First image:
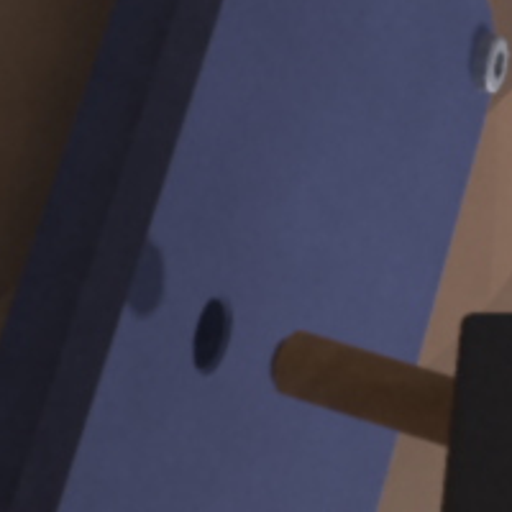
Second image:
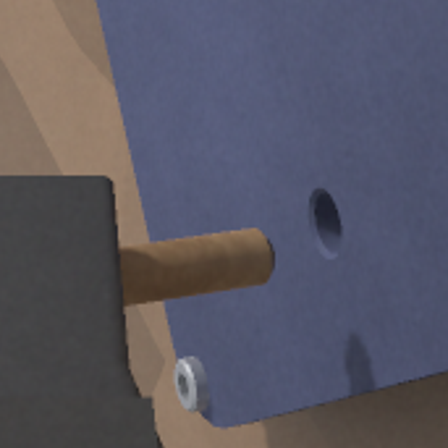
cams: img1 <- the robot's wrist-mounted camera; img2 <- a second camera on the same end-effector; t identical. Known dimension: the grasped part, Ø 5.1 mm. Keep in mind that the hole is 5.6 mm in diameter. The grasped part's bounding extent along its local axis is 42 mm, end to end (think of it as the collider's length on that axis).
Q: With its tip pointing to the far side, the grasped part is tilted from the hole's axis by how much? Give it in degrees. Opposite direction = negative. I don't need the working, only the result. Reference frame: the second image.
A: +5
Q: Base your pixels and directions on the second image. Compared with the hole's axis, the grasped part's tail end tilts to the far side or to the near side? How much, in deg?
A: Near side, 5°
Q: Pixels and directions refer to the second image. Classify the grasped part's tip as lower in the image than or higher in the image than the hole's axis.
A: Lower
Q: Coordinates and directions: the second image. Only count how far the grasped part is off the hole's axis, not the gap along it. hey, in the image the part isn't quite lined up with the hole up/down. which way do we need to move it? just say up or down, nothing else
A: up
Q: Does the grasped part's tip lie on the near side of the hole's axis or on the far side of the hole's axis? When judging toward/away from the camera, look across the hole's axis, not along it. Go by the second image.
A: Near side
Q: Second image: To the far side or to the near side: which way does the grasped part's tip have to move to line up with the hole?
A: Far side
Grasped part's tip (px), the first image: (280, 358)
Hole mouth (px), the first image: (213, 334)
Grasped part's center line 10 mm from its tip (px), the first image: (399, 396)
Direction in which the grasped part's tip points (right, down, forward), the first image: [-0.93, -0.25, 0.28]
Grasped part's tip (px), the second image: (266, 255)
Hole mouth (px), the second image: (324, 223)
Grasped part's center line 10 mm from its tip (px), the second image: (165, 270)
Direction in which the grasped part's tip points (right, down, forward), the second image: [0.93, -0.08, 0.37]
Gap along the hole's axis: 0.68 cm
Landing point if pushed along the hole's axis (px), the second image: (335, 243)
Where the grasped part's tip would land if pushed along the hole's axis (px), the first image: (198, 341)
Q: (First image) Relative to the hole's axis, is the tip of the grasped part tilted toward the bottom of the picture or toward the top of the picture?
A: Up
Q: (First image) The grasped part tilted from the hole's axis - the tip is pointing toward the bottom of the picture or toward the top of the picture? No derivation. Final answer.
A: Up
